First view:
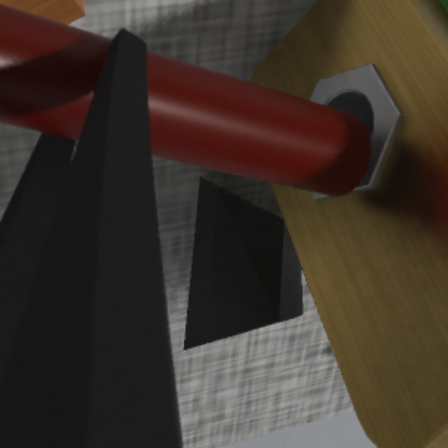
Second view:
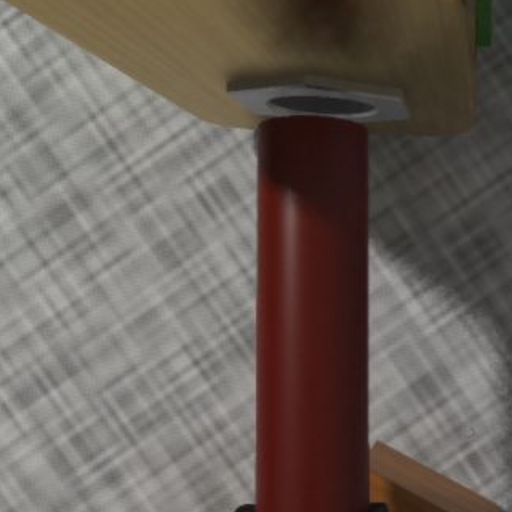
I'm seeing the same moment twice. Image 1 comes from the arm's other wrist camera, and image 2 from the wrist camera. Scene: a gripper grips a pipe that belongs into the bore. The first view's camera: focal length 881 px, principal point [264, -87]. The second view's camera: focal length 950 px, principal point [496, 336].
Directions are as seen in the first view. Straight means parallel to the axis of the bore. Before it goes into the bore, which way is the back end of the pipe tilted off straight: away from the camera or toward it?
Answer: The back end is tilted 3° toward the camera.
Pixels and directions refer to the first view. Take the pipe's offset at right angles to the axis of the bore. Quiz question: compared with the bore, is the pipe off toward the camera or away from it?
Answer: Toward it
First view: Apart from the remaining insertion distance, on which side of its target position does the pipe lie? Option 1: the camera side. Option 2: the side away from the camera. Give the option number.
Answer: 1
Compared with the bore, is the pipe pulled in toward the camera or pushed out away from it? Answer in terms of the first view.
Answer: Pulled in
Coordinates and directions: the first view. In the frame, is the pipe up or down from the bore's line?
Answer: It's down from the line in the frame.
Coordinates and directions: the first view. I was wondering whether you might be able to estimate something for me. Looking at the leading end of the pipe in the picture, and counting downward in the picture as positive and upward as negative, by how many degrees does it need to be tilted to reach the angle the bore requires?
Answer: +5°
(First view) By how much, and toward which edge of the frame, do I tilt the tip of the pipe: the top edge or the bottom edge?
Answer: 5° toward the bottom edge
